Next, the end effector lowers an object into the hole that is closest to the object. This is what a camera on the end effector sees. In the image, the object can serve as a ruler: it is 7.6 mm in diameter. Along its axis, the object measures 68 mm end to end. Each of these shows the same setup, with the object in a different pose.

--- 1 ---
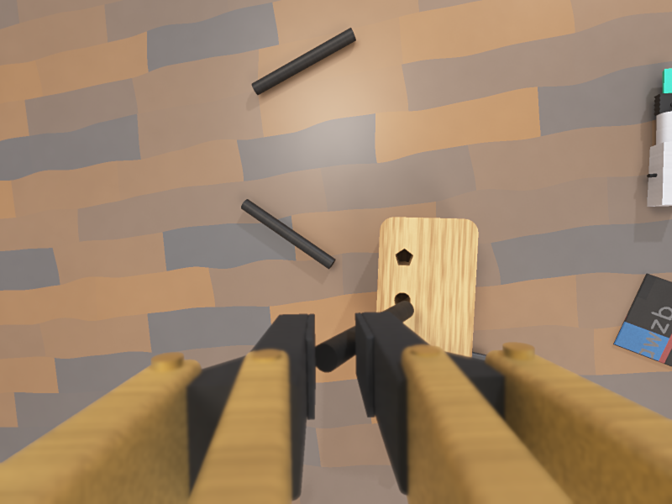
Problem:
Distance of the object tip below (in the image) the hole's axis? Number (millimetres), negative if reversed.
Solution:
-0.4
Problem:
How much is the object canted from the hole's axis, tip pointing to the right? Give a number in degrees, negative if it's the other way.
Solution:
17
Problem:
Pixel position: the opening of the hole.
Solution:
(402, 300)

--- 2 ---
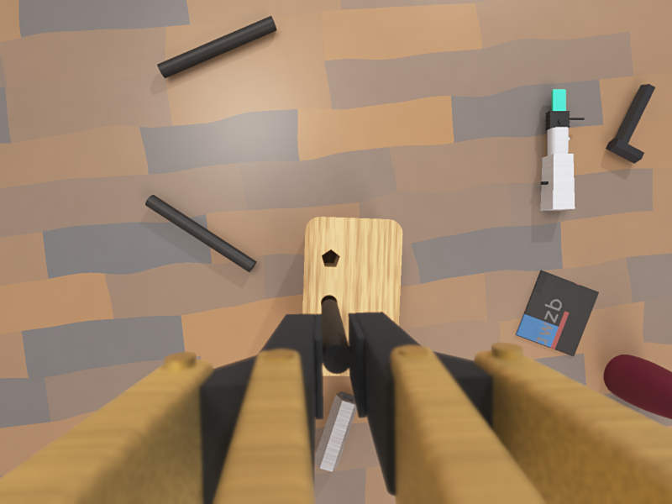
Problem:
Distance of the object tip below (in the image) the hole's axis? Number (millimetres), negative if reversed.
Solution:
0.0
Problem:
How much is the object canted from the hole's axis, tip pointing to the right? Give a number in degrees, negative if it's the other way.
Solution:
0
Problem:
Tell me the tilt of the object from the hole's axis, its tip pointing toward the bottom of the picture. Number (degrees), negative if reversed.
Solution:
0
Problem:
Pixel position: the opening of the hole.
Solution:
(329, 303)
